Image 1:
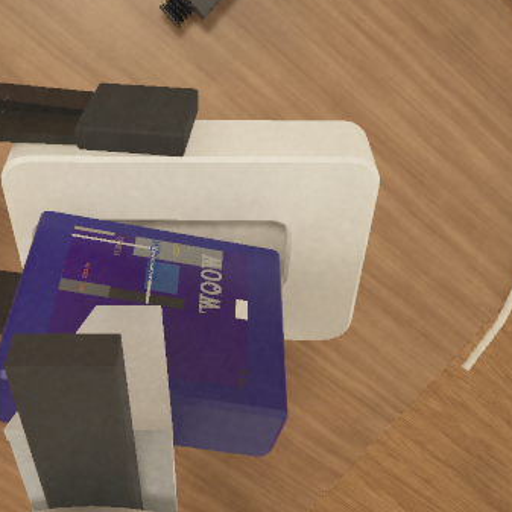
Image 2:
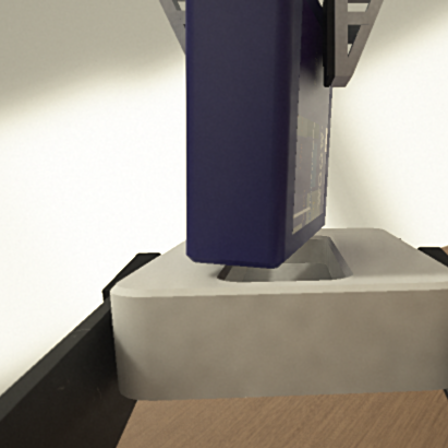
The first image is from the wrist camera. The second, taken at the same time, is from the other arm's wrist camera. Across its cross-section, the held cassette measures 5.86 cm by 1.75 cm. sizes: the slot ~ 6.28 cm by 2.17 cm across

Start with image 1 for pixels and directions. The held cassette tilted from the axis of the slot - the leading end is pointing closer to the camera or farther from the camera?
closer
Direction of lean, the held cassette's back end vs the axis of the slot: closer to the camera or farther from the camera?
farther
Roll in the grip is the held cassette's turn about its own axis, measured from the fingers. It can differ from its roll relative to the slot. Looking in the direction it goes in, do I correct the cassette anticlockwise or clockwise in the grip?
anticlockwise
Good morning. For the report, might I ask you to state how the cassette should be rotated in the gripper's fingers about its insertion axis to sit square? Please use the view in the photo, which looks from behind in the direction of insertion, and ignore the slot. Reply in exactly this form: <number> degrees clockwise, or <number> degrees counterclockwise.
11 degrees counterclockwise
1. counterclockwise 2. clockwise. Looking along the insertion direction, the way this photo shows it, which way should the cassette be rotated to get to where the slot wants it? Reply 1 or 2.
1
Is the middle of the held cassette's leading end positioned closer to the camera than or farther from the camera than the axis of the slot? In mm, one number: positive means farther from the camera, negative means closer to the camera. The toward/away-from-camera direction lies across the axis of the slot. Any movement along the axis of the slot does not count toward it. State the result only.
-3.4
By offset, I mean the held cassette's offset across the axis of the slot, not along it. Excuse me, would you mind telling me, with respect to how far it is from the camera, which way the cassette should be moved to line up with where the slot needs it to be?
Farther from the camera
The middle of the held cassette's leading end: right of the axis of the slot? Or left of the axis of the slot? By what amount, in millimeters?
left, 1.1 mm
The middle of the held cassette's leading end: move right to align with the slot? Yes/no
yes
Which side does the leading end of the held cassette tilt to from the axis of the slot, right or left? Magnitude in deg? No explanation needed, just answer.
right, 1 degree
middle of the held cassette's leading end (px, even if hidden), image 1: [159, 253]
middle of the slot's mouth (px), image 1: [163, 257]
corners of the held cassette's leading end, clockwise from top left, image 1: [45, 210], [276, 250], [261, 292], [45, 256]
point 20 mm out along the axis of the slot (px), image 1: [158, 311]
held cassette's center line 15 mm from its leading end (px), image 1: [153, 296]
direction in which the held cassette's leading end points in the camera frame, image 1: [0.04, -0.74, 0.67]
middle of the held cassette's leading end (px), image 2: [270, 241]
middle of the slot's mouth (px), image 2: [286, 252]
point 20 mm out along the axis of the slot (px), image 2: [284, 161]
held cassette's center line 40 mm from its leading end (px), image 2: [276, 48]
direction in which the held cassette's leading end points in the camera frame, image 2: [-0.05, 0.98, 0.21]
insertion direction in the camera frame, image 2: [0.01, 0.98, 0.19]
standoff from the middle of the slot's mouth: 2.6 mm
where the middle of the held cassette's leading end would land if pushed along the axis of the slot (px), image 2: [270, 253]
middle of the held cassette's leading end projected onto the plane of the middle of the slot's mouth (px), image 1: [159, 247]
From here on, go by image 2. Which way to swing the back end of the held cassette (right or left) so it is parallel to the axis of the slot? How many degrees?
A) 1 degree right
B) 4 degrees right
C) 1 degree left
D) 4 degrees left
D
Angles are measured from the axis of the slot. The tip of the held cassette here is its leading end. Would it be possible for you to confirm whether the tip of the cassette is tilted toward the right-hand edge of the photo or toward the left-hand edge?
It is tilted toward the left-hand edge.
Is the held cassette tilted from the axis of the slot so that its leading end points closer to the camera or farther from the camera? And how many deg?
farther, 2 degrees
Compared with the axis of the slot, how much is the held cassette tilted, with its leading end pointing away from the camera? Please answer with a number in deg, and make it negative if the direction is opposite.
2
